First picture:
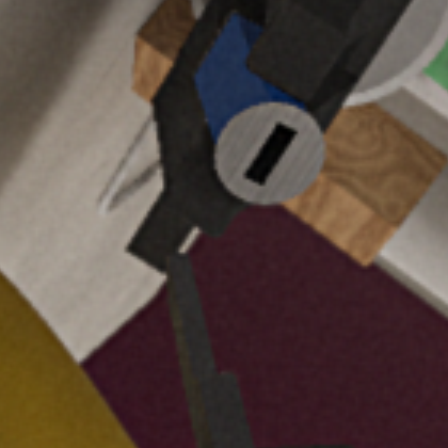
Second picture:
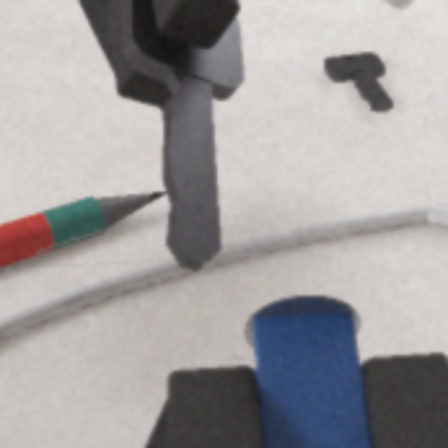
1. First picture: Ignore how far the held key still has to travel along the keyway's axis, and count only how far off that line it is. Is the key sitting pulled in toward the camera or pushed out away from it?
Pushed out away from the camera, 3 mm.
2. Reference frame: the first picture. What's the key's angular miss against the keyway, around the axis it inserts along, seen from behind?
32 degrees counterclockwise
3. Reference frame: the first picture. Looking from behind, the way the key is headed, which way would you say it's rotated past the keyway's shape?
Counterclockwise.
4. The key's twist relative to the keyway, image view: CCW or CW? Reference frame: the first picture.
CCW
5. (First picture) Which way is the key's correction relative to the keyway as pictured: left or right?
Right
